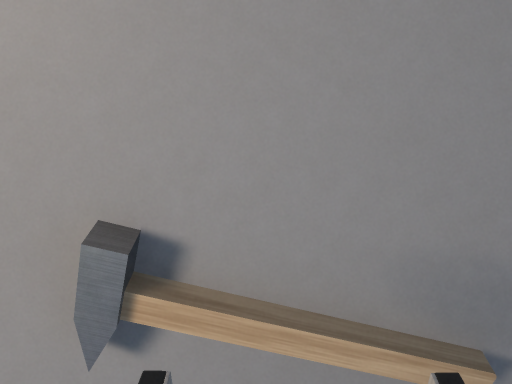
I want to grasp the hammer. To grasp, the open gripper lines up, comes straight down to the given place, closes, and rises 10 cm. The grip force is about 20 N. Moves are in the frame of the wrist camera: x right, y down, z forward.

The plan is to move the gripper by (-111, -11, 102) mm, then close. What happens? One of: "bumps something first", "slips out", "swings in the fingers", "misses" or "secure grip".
secure grip

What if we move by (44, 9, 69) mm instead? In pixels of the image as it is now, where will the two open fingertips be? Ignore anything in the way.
(294, 334) and (459, 335)

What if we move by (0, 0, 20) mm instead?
(184, 356) and (403, 357)
